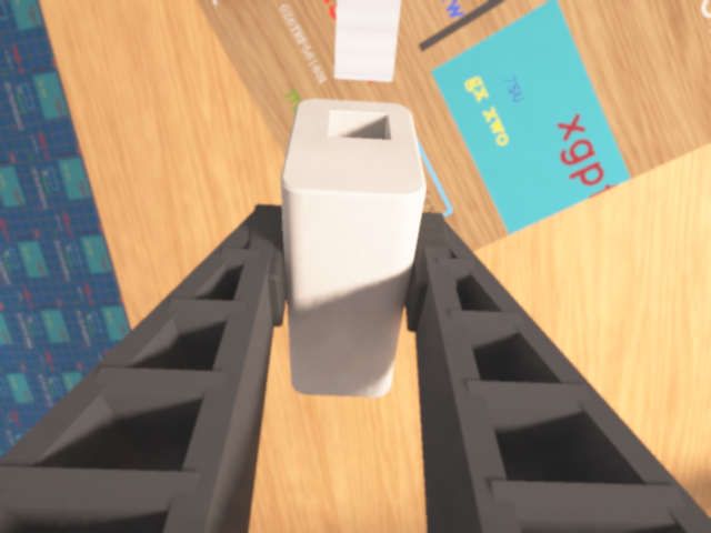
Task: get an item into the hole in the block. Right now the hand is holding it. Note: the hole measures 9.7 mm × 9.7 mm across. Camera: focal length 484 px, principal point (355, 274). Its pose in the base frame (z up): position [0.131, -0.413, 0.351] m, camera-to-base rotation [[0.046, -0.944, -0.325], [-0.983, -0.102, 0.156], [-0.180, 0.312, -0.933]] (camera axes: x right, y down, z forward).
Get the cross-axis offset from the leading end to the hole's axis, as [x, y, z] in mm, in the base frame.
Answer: [-0.1, 0.0, 0.1]
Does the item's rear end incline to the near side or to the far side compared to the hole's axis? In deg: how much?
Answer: 0°
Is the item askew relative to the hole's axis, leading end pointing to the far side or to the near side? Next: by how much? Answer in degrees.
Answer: 0°
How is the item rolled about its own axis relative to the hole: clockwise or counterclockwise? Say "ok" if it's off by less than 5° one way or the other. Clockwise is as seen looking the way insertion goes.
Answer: ok
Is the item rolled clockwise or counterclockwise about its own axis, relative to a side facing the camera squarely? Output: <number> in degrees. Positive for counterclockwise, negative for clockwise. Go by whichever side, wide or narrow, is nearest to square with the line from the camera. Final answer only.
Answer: 2
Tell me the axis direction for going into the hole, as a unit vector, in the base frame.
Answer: [-0.92, 0.08, -0.38]
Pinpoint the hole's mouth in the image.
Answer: (359, 124)
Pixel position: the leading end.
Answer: (363, 70)
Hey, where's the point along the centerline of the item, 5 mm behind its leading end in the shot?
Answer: (365, 36)
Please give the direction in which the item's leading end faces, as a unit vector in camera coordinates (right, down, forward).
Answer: [-0.06, 0.74, 0.67]
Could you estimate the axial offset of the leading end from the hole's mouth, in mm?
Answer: 8.8
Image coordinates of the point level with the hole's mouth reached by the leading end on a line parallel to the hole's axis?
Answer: (359, 124)
